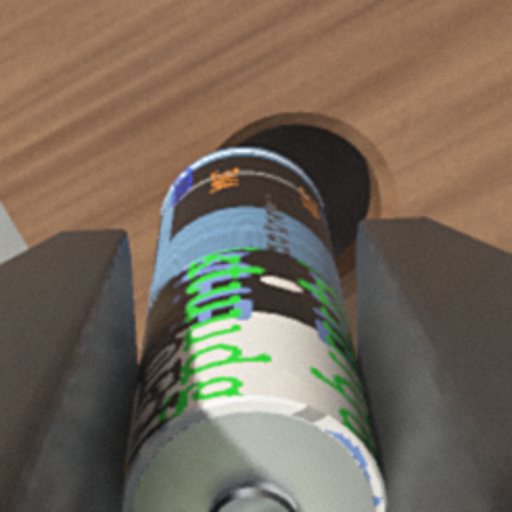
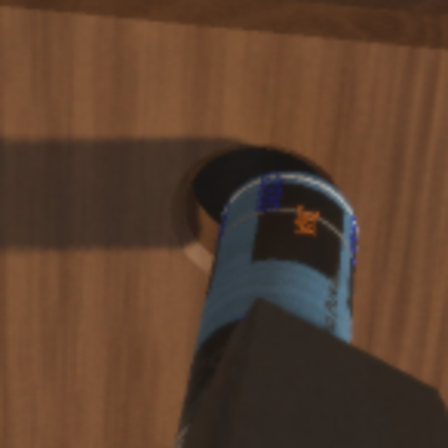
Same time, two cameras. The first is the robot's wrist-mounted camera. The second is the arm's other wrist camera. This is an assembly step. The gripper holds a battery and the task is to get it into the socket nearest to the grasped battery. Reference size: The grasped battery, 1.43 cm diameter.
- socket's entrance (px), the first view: [295, 214]
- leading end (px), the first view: [242, 226]
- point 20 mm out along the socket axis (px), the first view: [321, 280]
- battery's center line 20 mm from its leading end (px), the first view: [245, 311]
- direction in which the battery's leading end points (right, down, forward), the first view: [0.04, -0.38, 0.93]
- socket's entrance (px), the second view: [258, 217]
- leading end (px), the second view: [289, 229]
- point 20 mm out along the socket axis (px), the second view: [242, 334]
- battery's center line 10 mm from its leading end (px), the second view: [282, 282]
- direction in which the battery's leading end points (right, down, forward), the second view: [0.03, -0.40, 0.92]
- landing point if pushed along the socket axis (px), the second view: [293, 188]
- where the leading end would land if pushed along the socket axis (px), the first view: [236, 204]

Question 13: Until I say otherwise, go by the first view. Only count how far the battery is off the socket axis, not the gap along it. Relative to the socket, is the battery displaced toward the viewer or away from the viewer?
Toward the viewer

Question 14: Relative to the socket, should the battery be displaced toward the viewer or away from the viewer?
Away from the viewer

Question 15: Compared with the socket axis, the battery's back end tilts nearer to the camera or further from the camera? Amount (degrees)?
1 deg further

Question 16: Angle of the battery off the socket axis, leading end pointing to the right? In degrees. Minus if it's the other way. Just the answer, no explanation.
4

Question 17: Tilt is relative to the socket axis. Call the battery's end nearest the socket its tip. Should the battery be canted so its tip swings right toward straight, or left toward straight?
Left

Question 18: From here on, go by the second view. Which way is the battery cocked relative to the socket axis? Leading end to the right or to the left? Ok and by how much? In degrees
1 deg right
